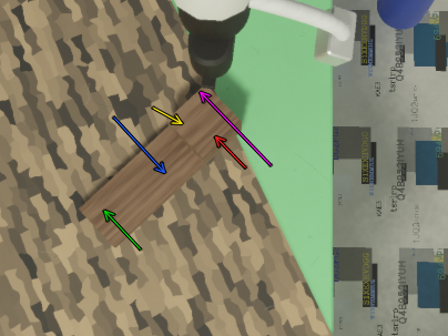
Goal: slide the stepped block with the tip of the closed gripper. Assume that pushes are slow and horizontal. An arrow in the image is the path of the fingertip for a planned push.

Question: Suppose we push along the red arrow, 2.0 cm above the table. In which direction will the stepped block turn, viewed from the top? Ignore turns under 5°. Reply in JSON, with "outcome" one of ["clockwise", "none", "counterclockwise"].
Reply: {"outcome": "counterclockwise"}
